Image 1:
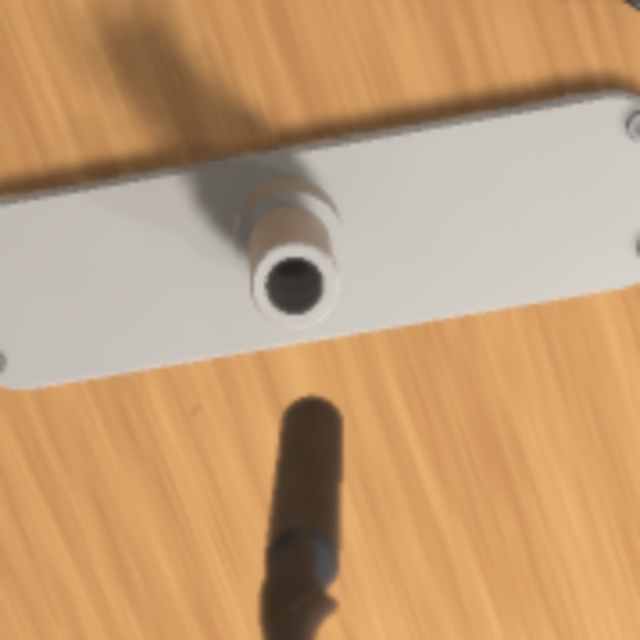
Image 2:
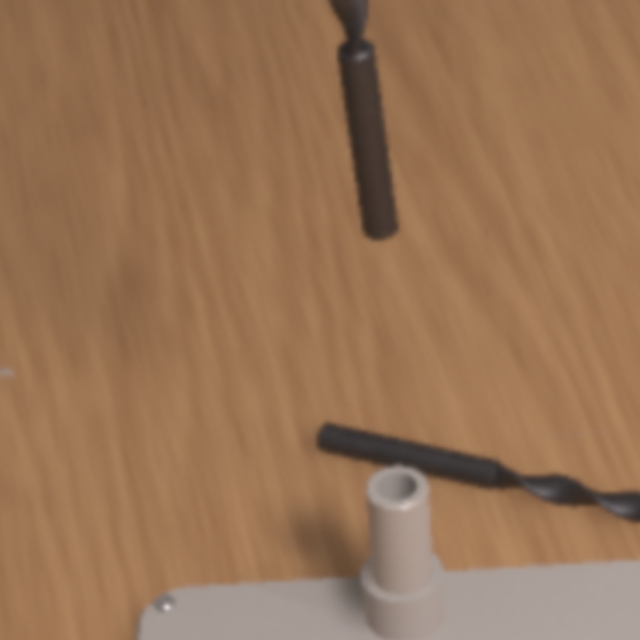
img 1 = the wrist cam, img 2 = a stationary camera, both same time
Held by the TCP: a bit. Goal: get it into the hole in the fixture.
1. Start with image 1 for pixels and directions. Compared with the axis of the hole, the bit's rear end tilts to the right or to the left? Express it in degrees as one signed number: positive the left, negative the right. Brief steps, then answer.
Leading end at (312, 424)
50 mm back along its center line: (297, 619)
If it were straight, that would be at (337, 620)
The difference has a component of 39.6 px to the left
At about 12.84 px/mm, that's 39.6 / 12.84 = 3.1 mm
Its rear end leans asin(3.1 / 50) = 4° that way, so its leading end points to the right
=> 4
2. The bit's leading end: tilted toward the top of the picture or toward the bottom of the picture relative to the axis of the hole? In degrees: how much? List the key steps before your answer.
Leading end at (312, 424)
50 mm back along its center line: (297, 619)
If it were straight, that would be at (337, 620)
The difference has a component of 0.4 px toward the top of the picture
At about 11.78 px/mm, that's 0.4 / 11.78 = 0.0 mm
Its rear end leans asin(0.0 / 50) = 0° that way
=> 0 degrees
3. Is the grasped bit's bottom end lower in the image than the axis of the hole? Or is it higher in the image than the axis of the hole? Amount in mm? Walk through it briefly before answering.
Leading end at (312, 424), hole at (294, 286)
Gap along the axis ≈ 59.7 mm
Pushed straight in, it lands at (294, 283)
Its miss has a component of 2.9 px toward the top of the picture
Scale that way ≈ 7.6 px/mm
Offset = 2.9 / 7.6 = 0.4 mm
=> 0.4 mm higher
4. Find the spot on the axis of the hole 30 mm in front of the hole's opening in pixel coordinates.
(302, 348)
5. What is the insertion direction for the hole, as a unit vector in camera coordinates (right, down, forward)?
[0.00, -0.39, 0.92]
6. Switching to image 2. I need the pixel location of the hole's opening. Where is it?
(396, 486)
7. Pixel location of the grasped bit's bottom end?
(381, 231)
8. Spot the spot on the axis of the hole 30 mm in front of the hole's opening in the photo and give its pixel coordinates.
(389, 363)
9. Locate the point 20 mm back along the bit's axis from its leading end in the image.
(367, 138)
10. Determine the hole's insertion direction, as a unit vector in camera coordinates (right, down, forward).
[0.06, 0.76, 0.65]
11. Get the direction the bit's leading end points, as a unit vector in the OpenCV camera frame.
[0.13, 0.76, 0.64]
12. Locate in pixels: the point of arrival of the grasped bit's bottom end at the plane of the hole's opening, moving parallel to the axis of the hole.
(396, 485)
